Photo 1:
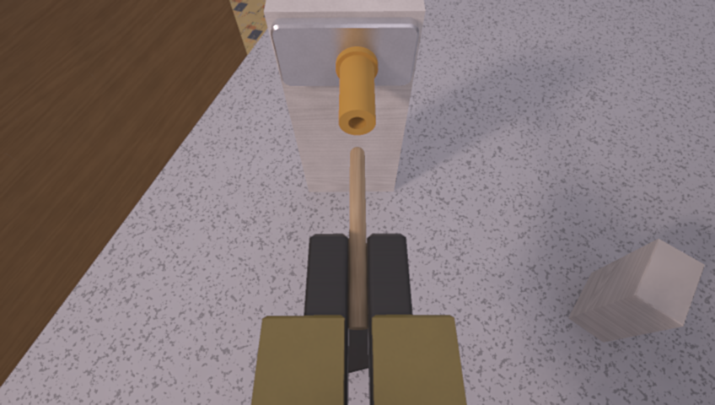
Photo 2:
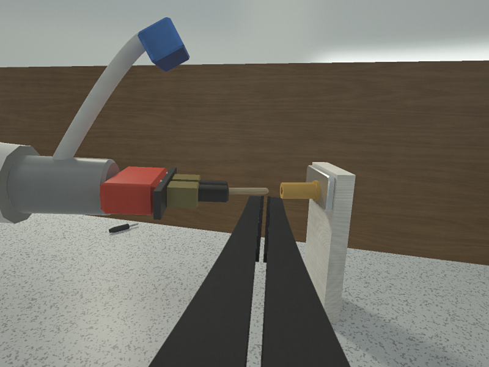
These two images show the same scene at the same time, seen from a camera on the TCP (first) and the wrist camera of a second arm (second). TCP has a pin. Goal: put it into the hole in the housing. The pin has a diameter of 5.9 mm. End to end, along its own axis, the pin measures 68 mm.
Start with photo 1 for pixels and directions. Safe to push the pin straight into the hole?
Yes. It's lined up and straight, so guide it straight in.

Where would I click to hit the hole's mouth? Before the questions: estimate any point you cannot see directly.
(357, 123)

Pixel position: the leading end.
(357, 148)

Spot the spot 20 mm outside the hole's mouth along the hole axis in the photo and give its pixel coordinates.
(357, 162)

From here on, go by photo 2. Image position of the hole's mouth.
(281, 190)

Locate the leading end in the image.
(268, 190)

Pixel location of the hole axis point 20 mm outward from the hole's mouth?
(261, 190)

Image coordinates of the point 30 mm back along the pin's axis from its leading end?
(237, 190)

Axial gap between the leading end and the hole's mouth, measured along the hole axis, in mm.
12.8 mm

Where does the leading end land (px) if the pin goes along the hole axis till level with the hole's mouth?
(281, 190)

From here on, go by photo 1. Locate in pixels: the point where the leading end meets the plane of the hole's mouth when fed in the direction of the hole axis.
(357, 123)
